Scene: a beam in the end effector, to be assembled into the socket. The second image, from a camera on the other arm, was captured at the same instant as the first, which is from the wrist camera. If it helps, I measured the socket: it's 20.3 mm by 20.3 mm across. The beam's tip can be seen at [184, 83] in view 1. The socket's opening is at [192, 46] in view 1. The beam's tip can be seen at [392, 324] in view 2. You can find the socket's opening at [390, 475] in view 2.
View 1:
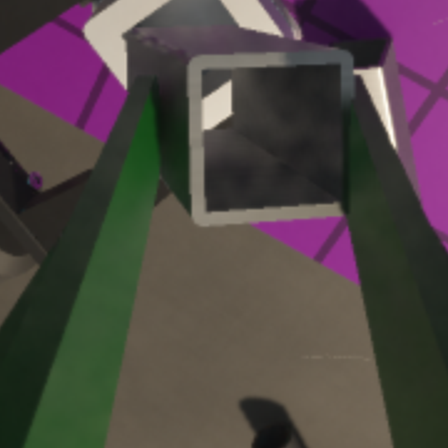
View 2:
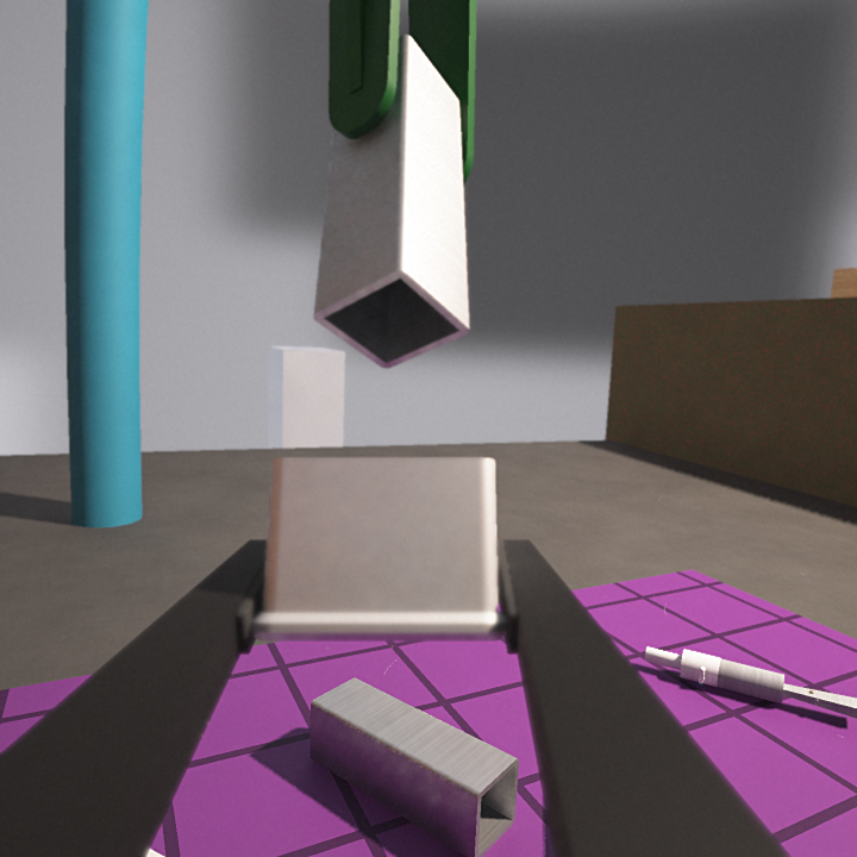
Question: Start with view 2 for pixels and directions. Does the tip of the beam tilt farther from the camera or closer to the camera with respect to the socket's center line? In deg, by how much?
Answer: closer, 16°
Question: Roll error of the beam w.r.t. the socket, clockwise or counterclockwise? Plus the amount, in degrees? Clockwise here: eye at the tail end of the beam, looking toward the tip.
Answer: clockwise, 36°
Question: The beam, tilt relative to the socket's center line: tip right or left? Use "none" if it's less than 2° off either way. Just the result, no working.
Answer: none
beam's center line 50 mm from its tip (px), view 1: [248, 122]
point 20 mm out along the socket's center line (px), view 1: [186, 73]
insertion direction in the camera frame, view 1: [0.00, -0.27, 0.96]
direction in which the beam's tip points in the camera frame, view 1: [-0.22, -0.09, 0.97]
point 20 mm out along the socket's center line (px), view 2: [392, 359]
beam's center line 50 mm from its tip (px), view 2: [398, 135]
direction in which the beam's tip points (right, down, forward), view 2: [0.01, 0.87, -0.49]
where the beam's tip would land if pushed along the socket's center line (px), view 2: [390, 475]
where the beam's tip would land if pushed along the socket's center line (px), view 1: [192, 46]
